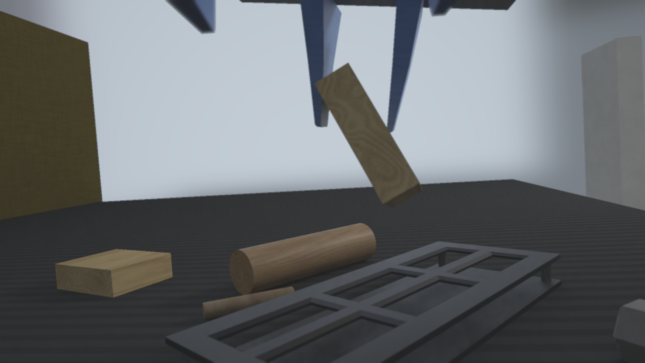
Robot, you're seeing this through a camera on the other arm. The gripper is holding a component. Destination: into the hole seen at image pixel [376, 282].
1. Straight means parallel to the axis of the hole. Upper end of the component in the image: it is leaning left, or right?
left
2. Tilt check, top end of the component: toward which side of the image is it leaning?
Left
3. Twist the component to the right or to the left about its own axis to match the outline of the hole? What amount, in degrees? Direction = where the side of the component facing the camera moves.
33.9° left
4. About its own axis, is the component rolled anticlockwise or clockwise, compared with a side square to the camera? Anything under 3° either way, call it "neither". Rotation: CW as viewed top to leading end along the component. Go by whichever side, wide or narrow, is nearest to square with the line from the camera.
neither
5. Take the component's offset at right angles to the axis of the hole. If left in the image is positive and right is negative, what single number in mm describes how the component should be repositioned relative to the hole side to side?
+14.7 mm
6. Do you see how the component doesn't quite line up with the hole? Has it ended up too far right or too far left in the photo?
It's ended up too far right.
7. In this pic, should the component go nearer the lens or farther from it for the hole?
Farther
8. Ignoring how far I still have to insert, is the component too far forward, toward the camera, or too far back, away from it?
It's too far forward.
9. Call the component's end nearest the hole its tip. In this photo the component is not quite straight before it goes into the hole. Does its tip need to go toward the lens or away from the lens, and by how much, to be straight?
Away from the lens, 12.1°
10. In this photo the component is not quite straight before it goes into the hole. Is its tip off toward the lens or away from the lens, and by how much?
Toward the lens, 12.1°
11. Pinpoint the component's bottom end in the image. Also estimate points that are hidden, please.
(404, 196)
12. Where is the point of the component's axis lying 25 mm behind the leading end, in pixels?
(376, 147)
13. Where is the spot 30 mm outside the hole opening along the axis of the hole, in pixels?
(372, 216)
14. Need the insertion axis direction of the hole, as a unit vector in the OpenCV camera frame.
[0.07, 1.00, 0.05]
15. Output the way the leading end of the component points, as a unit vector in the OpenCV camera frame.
[0.47, 0.86, -0.20]
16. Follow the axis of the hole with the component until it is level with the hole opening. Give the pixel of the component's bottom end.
(410, 286)
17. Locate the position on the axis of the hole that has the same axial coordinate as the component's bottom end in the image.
(371, 196)
